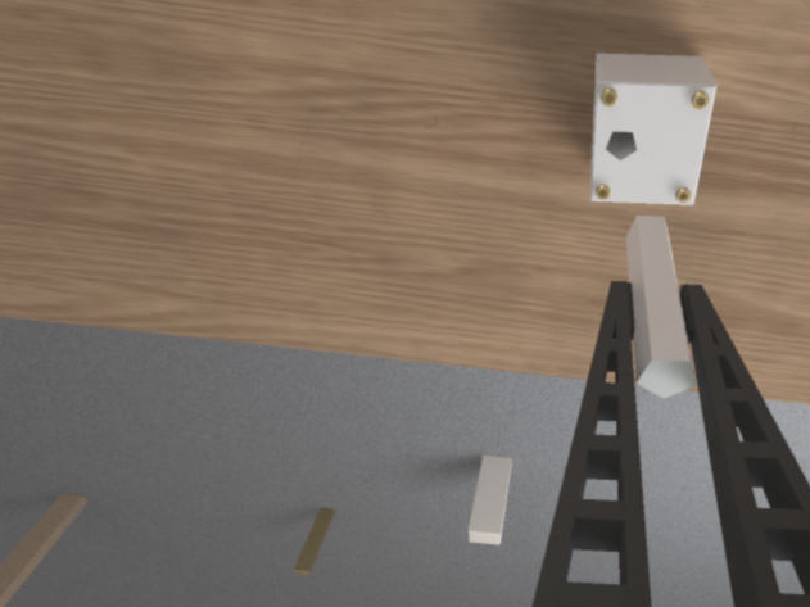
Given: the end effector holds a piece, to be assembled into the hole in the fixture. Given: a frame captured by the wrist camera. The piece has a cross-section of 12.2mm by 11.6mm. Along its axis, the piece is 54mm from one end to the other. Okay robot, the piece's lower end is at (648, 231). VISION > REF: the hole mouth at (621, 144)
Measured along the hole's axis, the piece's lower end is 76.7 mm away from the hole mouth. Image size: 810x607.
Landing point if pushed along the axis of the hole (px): (634, 125)
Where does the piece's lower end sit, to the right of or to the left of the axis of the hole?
Right
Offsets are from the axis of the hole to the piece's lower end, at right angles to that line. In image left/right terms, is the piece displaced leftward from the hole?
No
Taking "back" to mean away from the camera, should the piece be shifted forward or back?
back
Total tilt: 0°
